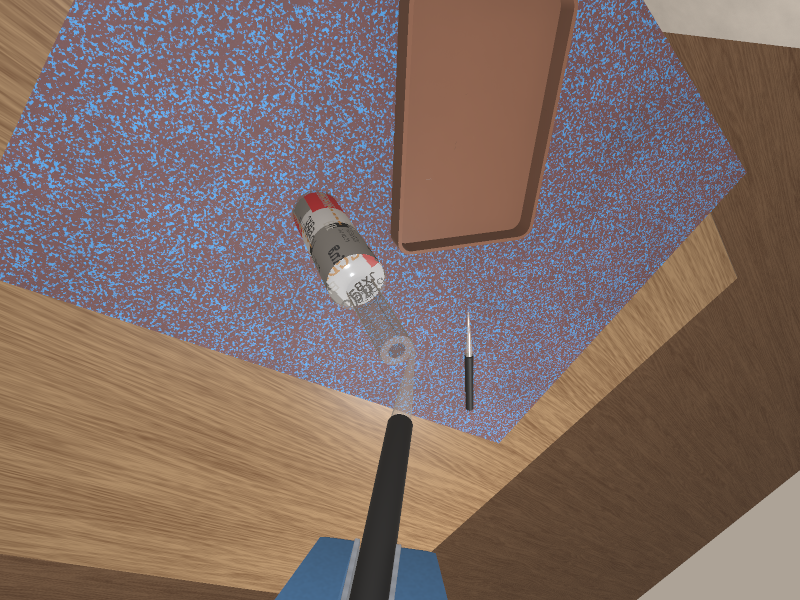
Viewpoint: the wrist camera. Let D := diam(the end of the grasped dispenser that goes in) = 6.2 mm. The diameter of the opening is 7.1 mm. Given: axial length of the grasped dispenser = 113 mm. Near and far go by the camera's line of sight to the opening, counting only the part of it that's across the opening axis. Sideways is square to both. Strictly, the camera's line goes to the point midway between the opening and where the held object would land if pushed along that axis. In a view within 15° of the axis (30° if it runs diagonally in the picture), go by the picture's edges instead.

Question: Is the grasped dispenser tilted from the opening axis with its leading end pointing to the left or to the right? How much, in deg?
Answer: 19 deg right
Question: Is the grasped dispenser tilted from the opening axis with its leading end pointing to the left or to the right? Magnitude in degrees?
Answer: 19 deg right
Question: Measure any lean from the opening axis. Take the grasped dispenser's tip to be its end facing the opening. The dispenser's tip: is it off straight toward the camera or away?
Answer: Away, by 23°.
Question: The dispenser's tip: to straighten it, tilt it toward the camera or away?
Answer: Toward, by 23°.
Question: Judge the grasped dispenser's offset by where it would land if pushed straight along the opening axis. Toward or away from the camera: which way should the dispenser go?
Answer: Away from the camera
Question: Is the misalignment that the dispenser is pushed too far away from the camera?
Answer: No
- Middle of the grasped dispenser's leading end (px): (413, 349)
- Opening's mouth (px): (396, 350)
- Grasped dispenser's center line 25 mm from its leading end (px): (407, 384)
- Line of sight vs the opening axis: 44 deg
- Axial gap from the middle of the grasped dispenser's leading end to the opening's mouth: 6.9 mm
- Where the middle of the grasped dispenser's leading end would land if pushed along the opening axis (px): (406, 338)
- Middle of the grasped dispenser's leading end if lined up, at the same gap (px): (403, 361)
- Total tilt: 30 deg
